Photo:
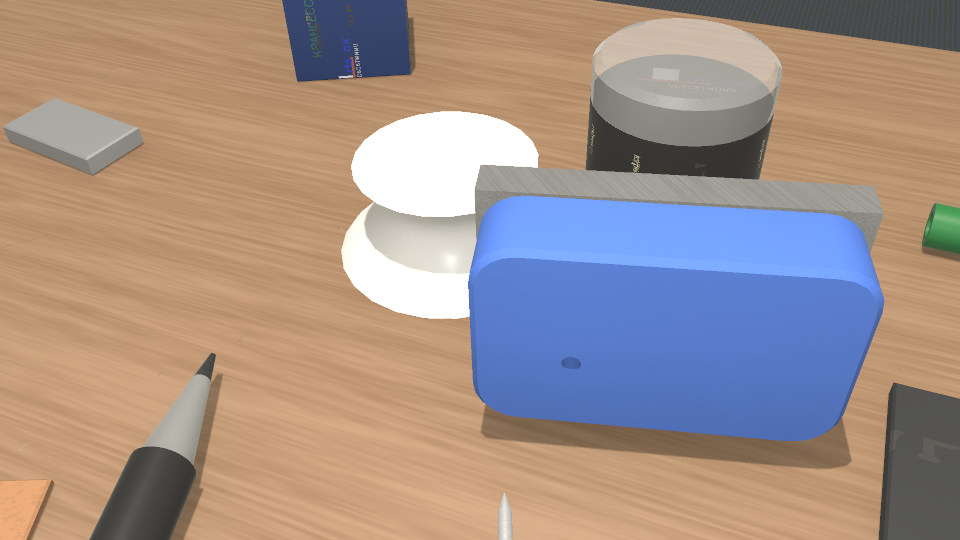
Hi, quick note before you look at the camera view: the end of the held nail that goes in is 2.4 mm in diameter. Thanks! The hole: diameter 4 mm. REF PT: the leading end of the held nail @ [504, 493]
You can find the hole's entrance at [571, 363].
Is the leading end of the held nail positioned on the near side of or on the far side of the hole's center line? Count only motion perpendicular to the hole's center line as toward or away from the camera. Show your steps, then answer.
Leading end at [504, 493], hole at [571, 363]
Gap along the axis ≈ 33.9 mm
Pushed straight in, it lands at [523, 353]
Its miss has a component of 5.2 px to the near side
Scale that way ≈ 3.36 px/mm
Offset = 5.2 / 3.36 = 1.5 mm
=> near side
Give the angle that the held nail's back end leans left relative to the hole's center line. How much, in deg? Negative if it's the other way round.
-8
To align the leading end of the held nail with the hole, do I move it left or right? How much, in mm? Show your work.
Leading end at [504, 493], hole at [571, 363]
Gap along the axis ≈ 33.9 mm
Pushed straight in, it lands at [523, 353]
Its miss has a component of 48.4 px left
Scale that way ≈ 4.92 px/mm
Offset = 48.4 / 4.92 = 9.8 mm
=> 9.8 mm right
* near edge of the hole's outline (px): [572, 357]
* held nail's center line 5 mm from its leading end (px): [505, 519]
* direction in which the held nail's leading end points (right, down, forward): [0.00, -0.69, 0.72]
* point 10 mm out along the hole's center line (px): [568, 401]
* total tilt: 8°
